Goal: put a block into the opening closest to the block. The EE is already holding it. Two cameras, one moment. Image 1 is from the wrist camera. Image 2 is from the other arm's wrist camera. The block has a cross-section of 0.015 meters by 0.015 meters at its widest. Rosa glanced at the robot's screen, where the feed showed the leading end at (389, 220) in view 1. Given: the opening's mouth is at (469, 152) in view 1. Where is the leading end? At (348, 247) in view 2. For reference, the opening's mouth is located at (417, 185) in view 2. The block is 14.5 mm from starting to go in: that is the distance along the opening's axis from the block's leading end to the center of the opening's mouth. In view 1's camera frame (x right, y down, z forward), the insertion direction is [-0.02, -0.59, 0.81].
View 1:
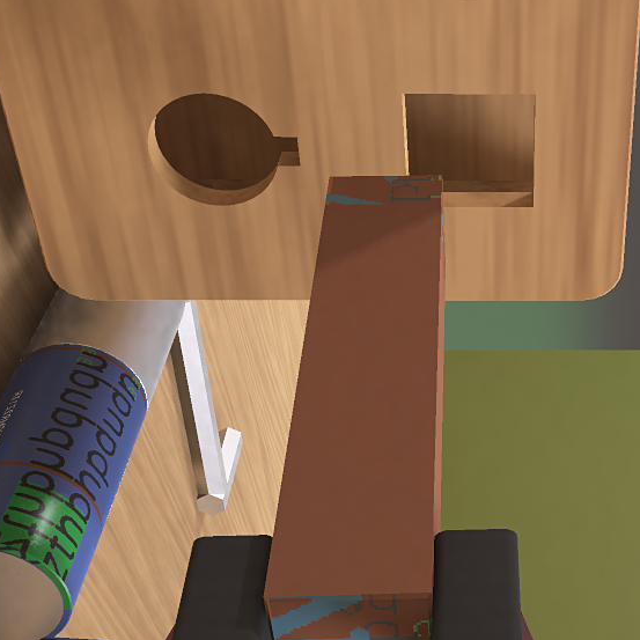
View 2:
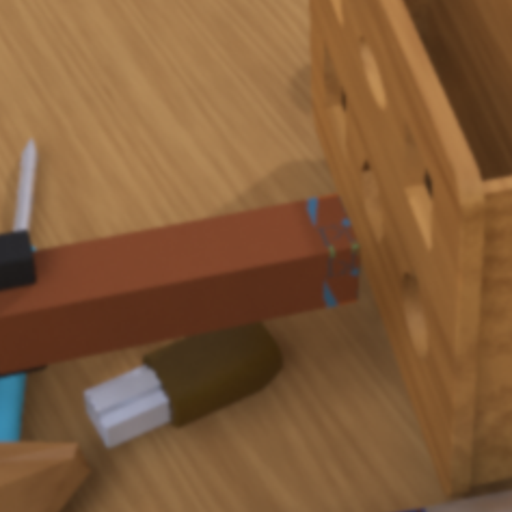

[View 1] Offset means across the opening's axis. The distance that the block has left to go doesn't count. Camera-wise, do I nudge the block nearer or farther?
nearer

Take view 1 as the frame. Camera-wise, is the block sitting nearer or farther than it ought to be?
farther

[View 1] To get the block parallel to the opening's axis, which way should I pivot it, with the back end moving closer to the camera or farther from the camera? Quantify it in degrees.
closer, 2.0°

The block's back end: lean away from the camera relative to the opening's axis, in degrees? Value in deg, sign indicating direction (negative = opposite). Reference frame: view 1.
2.0

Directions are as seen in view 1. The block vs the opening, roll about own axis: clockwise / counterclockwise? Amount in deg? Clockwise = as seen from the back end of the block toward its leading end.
0.0°

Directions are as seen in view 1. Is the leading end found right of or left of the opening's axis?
left
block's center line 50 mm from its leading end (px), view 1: (366, 493)
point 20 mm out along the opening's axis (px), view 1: (466, 227)
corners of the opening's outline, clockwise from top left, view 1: (401, 93), (535, 94), (533, 207), (408, 206)
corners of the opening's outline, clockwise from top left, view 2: (405, 117), (432, 182), (430, 253), (404, 188)
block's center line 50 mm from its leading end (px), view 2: (92, 297)
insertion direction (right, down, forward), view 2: [0.97, -0.15, 0.20]
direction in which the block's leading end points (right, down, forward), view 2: [0.96, -0.15, 0.24]
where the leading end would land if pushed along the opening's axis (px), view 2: (420, 233)
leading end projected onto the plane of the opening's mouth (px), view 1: (396, 166)
